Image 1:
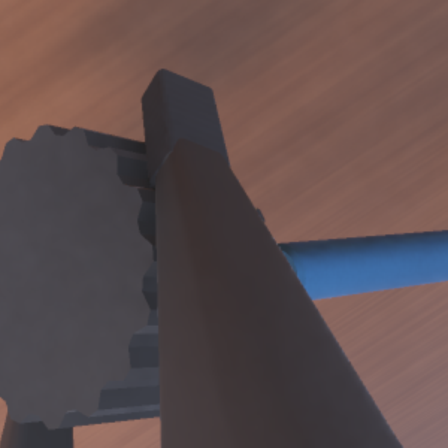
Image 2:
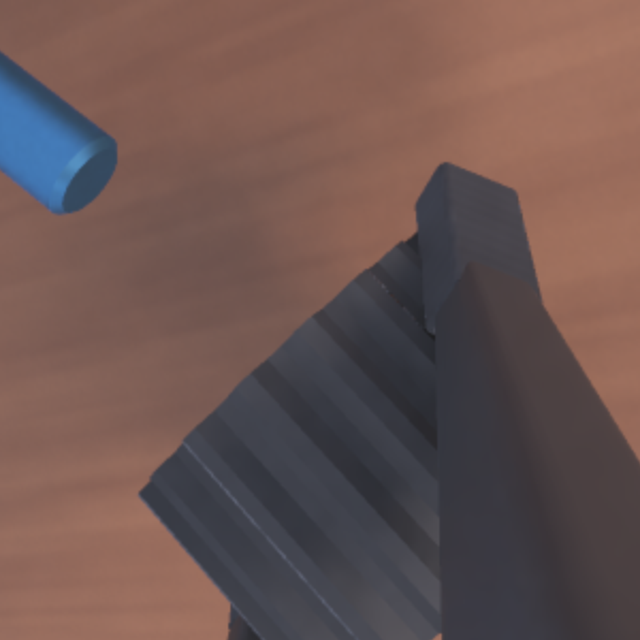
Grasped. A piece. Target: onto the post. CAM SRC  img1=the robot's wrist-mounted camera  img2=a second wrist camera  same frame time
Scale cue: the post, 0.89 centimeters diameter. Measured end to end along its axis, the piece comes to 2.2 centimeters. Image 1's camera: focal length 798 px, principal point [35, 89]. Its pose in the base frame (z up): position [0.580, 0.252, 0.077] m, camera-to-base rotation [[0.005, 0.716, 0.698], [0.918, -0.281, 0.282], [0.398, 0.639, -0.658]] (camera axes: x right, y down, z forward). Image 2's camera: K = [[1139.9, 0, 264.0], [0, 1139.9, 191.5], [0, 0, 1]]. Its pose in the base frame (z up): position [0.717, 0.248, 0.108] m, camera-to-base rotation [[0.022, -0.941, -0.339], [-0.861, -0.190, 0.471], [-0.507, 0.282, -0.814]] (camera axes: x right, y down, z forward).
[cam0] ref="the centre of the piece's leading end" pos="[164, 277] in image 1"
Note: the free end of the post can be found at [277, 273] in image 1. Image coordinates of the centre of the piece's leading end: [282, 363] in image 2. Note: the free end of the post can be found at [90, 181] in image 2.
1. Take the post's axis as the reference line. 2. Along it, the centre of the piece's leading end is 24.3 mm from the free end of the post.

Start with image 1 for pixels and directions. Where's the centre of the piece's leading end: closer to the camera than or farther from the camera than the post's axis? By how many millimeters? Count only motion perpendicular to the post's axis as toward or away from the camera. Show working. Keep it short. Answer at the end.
Image 1: leading end at [164, 277], post at [277, 273]
Image 2: leading end at [282, 363], post at [90, 181]
Let g be the gap along the axis, d the offset away from image 1's camera, and s the offset downward in image 1
s ≈ -1.1 mm
In image 1 it looks 14.1 mm out along the axis: 0.64 g + 0.77 d + 0.01 s = 14.1
In image 2 it looks 22.8 mm out along the axis: 0.92 g - 0.02 d - 0.4 s = 22.8
Solving: g = 24.3 mm, d = -1.8 mm
Answer: closer, 1.8 mm
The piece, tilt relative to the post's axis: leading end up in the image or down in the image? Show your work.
Leading end at [164, 277]
20 mm back along its center line: [53, 270]
If it were straight, that would be at [37, 290]
The difference has a component of 17.8 px up in the image
At about 8.92 px/mm, that's 17.8 / 8.92 = 2.0 mm
Its rear end leans asin(2.0 / 20) = 6° that way, so its leading end points down in the image
Answer: down
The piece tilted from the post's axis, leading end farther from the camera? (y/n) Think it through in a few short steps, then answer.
If it were straight, the piece would be seen about 48° from end-on
It's seen about 39° from end-on
Its rear end leans 48 - 39 = 9° closer to the camera, so its leading end points farther from the camera
Answer: yes
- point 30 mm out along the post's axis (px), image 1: [122, 290]
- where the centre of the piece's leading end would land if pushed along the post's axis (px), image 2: [80, 201]
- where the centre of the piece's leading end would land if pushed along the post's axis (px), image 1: [287, 264]
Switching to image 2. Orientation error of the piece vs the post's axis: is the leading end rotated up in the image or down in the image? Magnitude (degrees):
up, 9°
